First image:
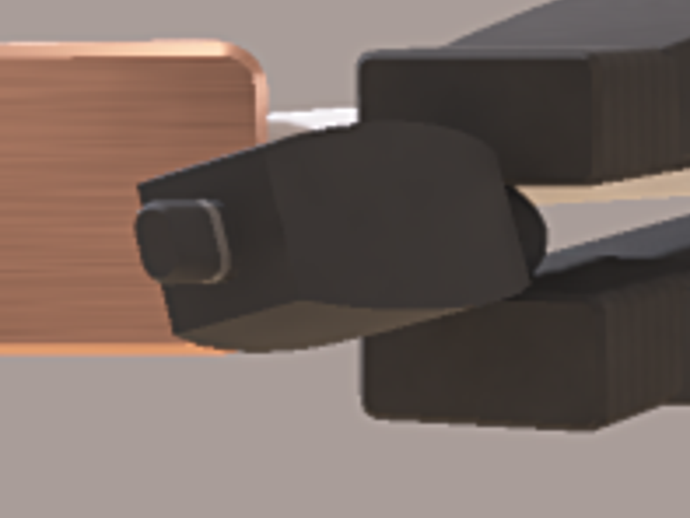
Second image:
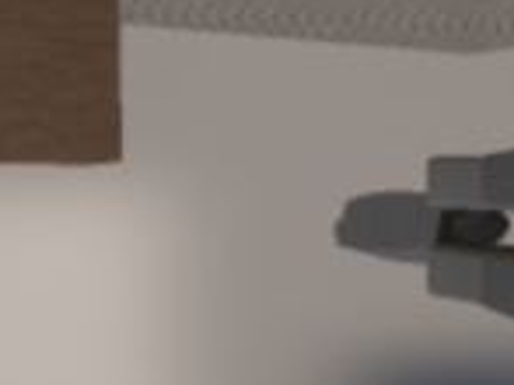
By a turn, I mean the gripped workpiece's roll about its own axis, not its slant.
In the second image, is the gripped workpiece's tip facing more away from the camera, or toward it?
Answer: Away
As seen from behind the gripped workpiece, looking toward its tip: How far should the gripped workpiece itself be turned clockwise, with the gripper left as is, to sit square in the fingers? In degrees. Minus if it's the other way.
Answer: -16
